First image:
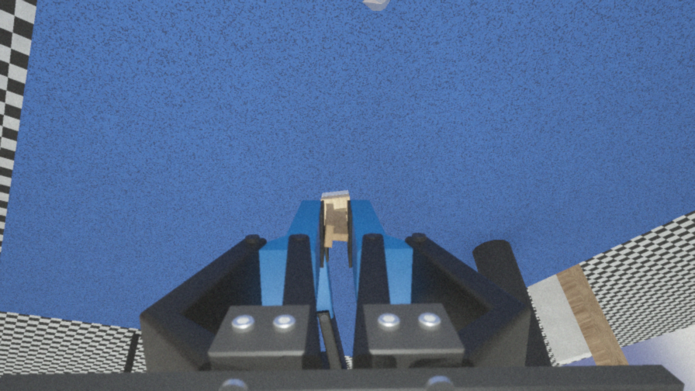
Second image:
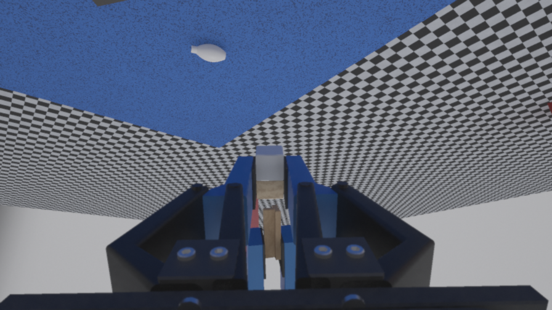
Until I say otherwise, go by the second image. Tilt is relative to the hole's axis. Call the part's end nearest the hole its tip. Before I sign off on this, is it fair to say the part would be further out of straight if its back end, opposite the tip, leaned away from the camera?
No
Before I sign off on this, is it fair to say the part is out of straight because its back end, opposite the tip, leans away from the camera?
No
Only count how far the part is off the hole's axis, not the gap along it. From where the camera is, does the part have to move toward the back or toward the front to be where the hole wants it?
front
